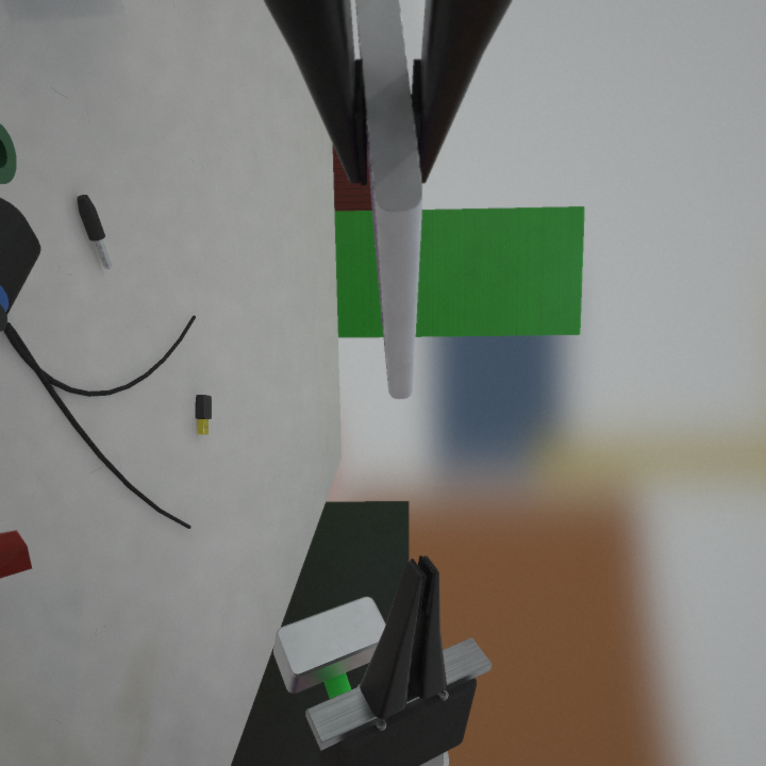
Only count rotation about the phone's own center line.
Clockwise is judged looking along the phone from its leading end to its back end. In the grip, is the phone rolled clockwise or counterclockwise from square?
clockwise
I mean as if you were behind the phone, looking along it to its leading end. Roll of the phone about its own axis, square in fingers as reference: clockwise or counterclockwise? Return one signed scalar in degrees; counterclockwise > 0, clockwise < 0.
5
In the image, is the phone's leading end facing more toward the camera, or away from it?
away
